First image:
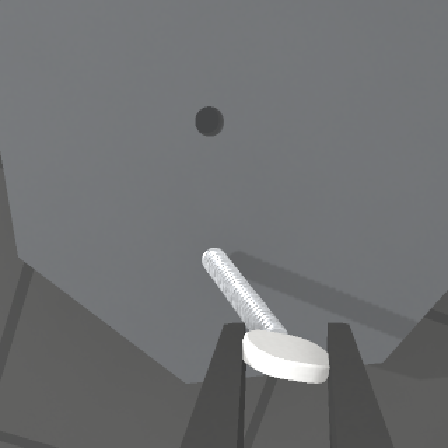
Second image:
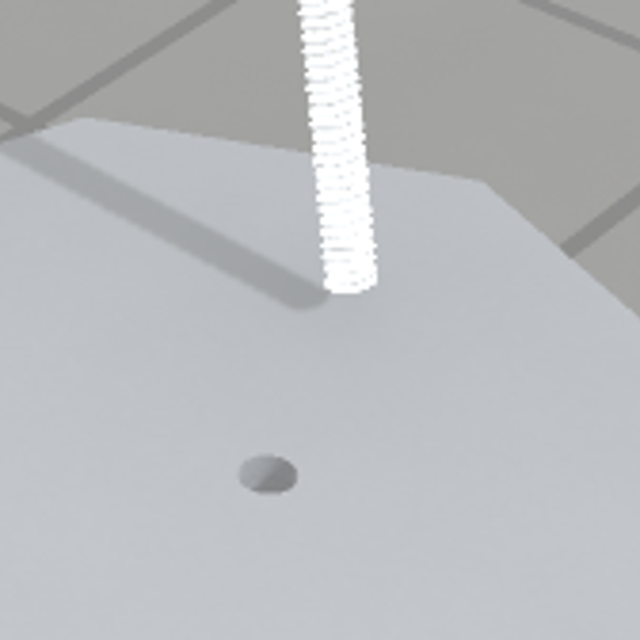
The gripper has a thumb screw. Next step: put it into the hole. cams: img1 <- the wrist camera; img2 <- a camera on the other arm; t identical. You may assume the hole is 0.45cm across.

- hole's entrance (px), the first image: (209, 121)
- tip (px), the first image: (213, 258)
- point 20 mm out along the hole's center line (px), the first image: (214, 124)
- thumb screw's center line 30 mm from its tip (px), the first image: (281, 349)
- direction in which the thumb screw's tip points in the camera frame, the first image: [-0.36, -0.47, 0.81]
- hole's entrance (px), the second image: (267, 474)
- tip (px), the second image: (351, 284)
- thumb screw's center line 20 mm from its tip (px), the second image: (327, 22)
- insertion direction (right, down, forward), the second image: [0.02, 0.68, 0.73]
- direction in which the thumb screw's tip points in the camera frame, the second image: [0.17, 0.86, 0.48]
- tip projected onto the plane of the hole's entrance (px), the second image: (347, 316)
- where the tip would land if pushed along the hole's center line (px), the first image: (212, 255)

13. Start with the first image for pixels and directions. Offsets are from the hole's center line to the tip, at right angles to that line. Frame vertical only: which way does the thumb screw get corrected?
Toward the top

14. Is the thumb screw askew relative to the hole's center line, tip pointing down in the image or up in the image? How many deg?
up, 13°
